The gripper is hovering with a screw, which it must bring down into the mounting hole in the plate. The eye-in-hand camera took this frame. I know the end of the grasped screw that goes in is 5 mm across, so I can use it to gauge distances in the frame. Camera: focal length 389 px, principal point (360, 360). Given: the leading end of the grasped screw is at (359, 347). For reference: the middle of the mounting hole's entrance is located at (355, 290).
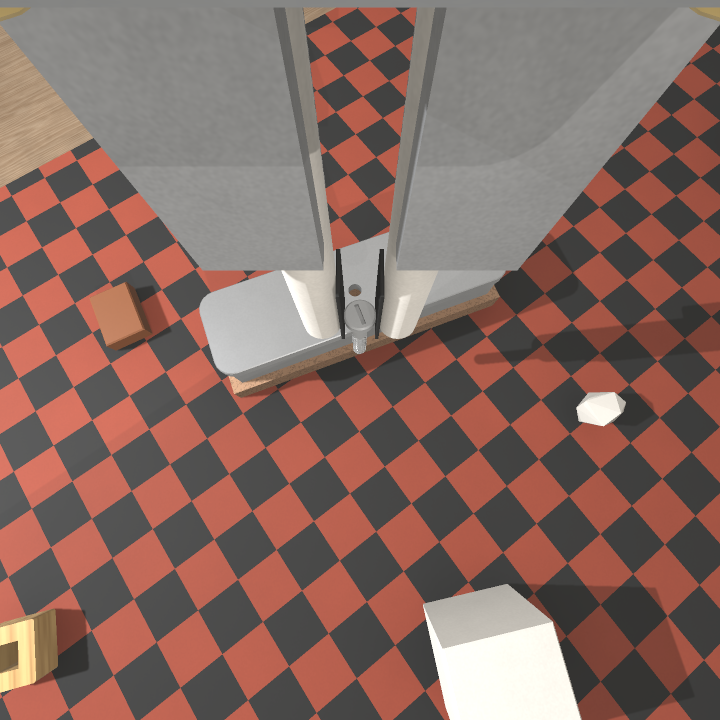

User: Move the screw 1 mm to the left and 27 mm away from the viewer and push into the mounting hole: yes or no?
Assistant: Yes. It's already straight, so go ahead.
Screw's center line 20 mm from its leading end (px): (359, 330)
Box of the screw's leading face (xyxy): [353, 341, 365, 354]
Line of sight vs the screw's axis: 16.2°
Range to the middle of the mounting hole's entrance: 16.3 cm
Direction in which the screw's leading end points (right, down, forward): [-0.01, 0.25, 0.97]
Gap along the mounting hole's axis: 8 mm
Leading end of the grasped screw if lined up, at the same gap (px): (354, 281)
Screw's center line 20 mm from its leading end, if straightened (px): (359, 330)
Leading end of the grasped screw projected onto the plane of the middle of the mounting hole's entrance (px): (359, 353)
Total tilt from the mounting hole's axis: 0.4°
